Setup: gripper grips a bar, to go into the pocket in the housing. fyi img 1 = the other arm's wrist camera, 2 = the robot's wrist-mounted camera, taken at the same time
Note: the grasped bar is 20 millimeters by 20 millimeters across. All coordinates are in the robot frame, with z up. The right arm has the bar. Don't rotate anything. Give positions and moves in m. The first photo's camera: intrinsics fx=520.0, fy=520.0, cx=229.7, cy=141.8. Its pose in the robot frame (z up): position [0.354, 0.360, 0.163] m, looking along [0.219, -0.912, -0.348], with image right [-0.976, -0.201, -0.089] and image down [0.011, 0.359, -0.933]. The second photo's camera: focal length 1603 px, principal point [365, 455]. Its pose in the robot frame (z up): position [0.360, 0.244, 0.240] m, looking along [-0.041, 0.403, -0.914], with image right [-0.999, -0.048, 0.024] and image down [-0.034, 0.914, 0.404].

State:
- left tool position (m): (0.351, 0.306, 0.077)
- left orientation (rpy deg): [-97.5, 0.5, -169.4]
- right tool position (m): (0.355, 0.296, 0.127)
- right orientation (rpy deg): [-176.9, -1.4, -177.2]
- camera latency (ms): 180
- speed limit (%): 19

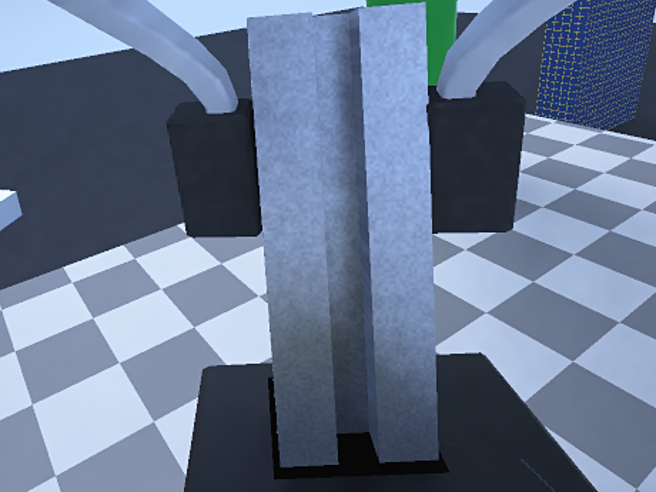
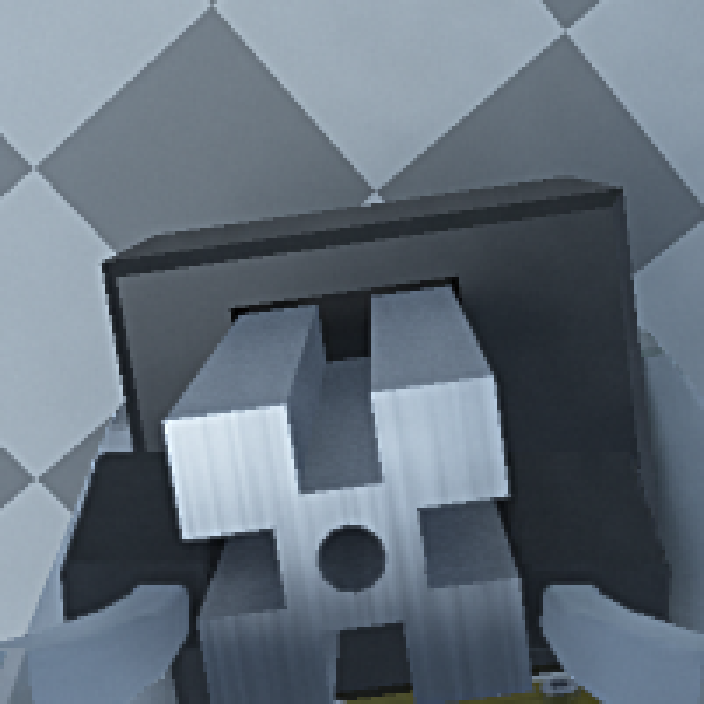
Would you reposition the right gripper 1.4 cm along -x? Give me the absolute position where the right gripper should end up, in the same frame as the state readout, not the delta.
(0.341, 0.296, 0.127)

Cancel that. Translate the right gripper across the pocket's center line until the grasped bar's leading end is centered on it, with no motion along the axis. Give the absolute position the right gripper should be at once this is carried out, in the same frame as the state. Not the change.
(0.355, 0.296, 0.127)
